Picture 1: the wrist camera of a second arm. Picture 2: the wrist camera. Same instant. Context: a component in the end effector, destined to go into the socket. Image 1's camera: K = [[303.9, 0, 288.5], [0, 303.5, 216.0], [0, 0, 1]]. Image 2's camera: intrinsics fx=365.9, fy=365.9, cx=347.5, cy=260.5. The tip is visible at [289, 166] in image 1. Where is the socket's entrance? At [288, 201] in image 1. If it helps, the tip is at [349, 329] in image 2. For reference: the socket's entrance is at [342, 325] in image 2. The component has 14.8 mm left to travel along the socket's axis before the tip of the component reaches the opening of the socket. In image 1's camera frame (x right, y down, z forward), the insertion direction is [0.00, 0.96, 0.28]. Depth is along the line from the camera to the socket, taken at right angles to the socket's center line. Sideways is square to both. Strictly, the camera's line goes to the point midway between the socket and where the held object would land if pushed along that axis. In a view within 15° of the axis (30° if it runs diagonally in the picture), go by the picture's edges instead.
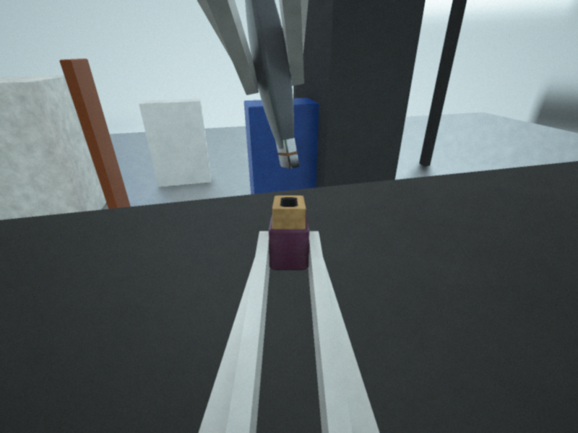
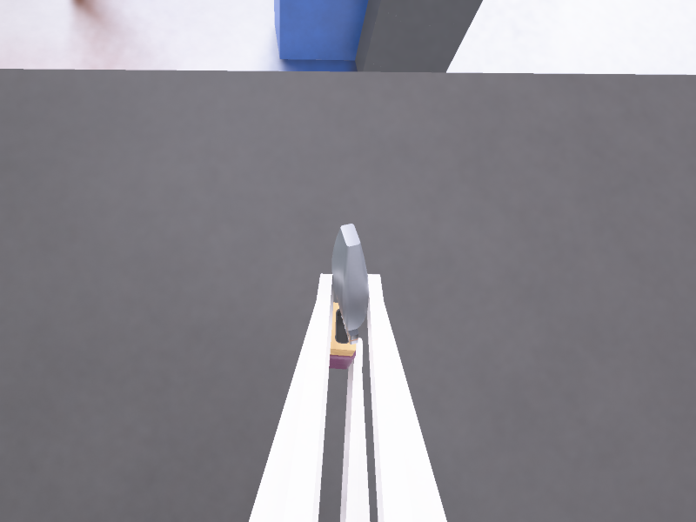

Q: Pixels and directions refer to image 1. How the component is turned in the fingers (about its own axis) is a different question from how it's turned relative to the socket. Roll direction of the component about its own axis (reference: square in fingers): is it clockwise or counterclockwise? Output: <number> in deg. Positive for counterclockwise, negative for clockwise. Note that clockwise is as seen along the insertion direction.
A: 16
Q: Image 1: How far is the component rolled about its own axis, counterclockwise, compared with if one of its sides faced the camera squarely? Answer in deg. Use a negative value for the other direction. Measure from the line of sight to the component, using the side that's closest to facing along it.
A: 15
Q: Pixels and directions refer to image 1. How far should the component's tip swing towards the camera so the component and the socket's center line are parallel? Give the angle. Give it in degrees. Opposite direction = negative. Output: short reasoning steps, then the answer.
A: If it were straight, the component would be seen about 83° from end-on
It's seen about 83° from end-on
Its tail end leans 83 - 83 = 0°
=> 0
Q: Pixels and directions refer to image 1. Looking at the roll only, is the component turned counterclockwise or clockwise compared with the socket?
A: counterclockwise
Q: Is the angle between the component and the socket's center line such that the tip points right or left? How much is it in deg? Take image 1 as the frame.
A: right, 11°
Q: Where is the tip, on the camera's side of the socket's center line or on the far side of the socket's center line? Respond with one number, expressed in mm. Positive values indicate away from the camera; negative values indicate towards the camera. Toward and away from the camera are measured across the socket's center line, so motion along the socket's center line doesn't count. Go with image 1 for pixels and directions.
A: -7.6
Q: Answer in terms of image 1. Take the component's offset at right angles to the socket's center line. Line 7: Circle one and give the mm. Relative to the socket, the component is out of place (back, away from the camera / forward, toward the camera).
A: Forward, toward the camera, 7.6 mm
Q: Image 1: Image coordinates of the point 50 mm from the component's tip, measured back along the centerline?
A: [259, 9]
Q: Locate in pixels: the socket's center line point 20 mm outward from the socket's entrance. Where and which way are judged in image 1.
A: [288, 150]
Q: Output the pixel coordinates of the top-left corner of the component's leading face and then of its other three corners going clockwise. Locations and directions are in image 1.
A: [280, 166], [289, 164], [299, 166], [290, 168]
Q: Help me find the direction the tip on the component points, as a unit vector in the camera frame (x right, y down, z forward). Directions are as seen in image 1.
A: [0.19, 0.94, 0.27]
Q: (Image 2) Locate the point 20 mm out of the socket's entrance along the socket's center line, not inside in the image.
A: [351, 306]
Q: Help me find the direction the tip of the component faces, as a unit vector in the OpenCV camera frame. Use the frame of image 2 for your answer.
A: [0.00, 0.55, 0.84]
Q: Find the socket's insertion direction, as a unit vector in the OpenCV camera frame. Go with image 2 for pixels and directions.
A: [-0.19, 0.53, 0.82]
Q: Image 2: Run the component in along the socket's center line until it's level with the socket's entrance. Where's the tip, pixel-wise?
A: [343, 341]
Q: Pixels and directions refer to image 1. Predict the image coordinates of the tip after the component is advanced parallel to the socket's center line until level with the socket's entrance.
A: [289, 206]
